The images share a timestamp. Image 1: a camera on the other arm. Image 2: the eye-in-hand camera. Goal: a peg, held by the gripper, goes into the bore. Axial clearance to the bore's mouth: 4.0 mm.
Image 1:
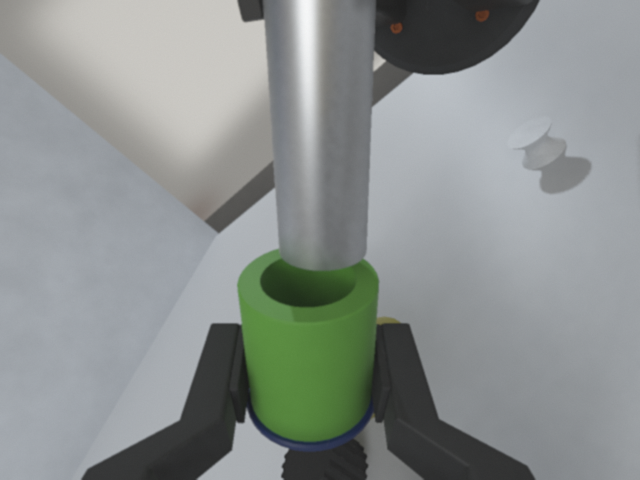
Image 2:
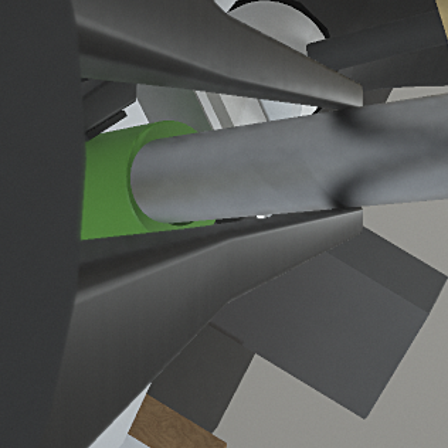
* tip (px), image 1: [322, 249]
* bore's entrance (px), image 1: [308, 277]
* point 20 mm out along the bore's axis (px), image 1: [306, 200]
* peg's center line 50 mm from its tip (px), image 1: [319, 23]
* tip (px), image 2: [167, 180]
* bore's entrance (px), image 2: [178, 182]
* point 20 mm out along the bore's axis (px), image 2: [237, 173]
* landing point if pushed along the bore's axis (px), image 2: [155, 182]
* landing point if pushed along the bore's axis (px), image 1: [323, 262]
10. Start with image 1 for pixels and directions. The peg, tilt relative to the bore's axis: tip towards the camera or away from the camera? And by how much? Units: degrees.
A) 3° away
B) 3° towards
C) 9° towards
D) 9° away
B
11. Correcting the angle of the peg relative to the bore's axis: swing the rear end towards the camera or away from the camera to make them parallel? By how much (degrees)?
towards, 3°
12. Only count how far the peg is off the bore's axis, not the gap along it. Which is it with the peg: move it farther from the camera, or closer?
Move it closer to the camera, 7 mm.
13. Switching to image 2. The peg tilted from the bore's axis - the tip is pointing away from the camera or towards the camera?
away
